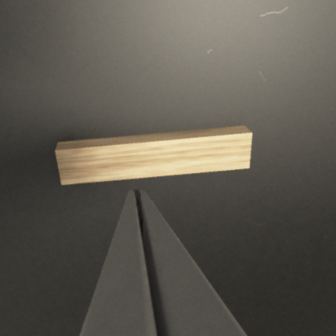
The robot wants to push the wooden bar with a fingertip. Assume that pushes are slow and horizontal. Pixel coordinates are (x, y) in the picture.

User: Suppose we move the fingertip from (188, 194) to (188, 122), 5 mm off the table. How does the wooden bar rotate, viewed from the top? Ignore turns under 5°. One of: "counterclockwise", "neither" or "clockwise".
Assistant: counterclockwise
